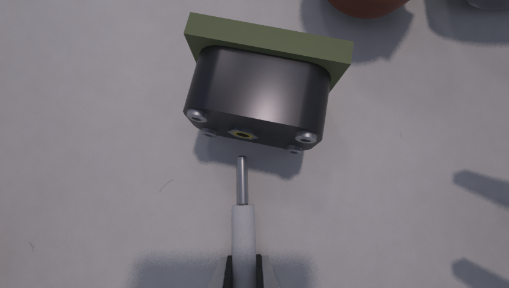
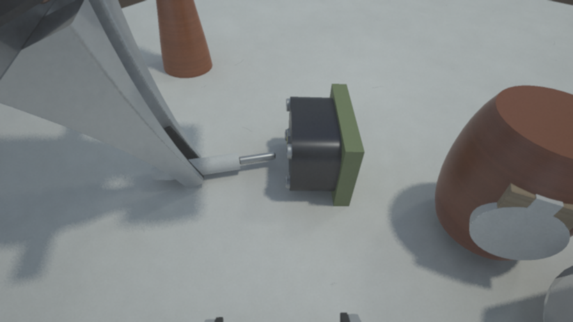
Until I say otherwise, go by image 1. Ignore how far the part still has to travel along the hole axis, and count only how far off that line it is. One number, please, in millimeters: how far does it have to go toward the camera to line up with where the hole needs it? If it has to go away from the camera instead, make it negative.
+10.1 mm
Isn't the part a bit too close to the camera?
No
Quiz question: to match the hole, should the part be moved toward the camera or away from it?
Toward it
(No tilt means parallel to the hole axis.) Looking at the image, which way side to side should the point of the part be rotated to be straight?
Right
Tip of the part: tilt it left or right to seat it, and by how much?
Right by 13°
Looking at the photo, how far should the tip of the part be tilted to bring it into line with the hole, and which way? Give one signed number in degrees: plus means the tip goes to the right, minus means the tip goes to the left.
13°
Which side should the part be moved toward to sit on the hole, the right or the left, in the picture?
left
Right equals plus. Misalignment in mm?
1.4 mm
